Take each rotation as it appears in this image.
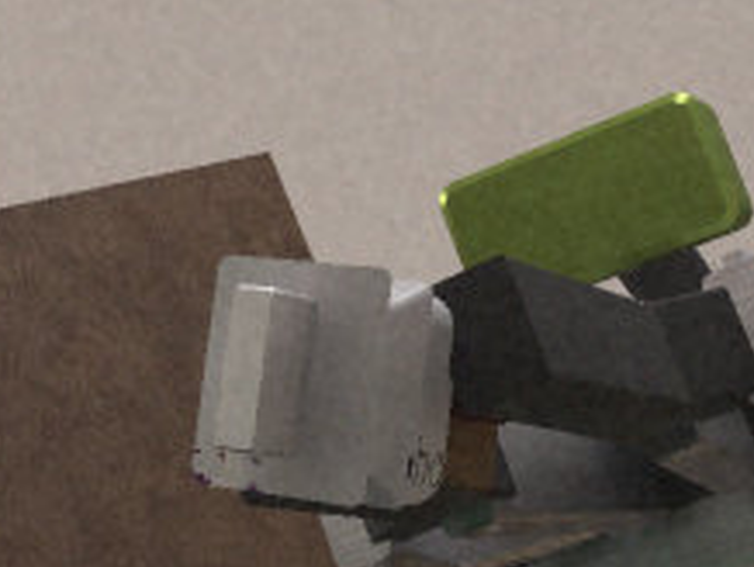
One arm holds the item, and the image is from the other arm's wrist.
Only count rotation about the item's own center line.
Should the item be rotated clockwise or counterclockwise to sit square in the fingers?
counterclockwise
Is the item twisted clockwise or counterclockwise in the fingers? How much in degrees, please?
clockwise, 29°
